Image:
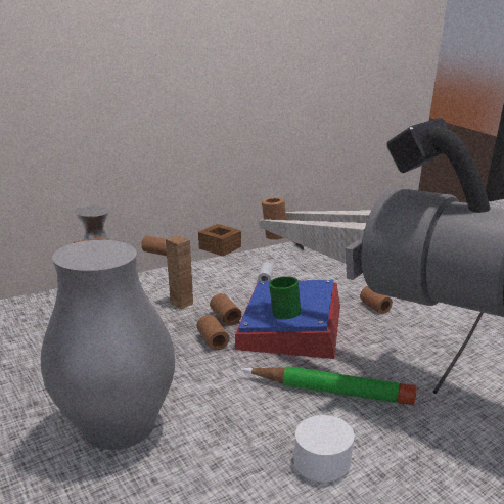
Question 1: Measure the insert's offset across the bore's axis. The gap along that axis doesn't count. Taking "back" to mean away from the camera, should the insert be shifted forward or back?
forward

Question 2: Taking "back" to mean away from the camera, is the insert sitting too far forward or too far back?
too far back
